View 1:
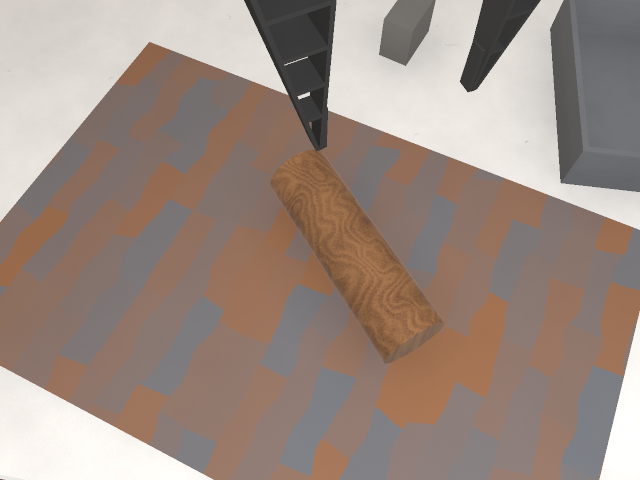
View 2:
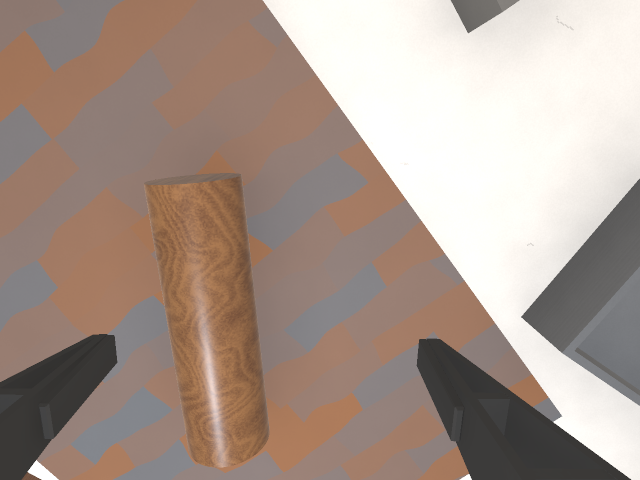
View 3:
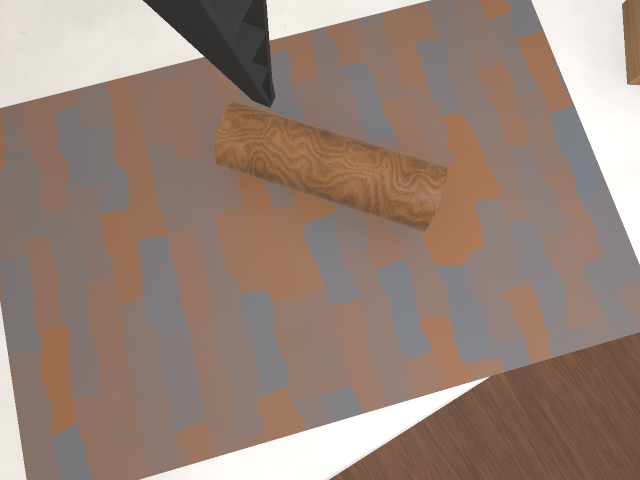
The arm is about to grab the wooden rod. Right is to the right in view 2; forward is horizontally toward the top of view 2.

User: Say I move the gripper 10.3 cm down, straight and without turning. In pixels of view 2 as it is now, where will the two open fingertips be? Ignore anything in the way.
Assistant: (207, 246) and (367, 249)

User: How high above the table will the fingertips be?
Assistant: -0.3 cm

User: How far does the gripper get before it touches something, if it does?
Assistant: About 6.0 cm

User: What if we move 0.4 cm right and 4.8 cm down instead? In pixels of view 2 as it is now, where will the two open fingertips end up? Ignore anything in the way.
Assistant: (182, 285) and (396, 288)

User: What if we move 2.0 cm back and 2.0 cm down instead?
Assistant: (151, 373) and (399, 376)

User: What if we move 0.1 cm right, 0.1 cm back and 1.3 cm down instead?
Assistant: (140, 329) and (411, 333)

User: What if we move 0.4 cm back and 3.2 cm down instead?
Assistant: (159, 311) and (394, 315)

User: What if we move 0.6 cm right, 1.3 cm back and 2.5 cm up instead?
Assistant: (102, 457) and (470, 459)
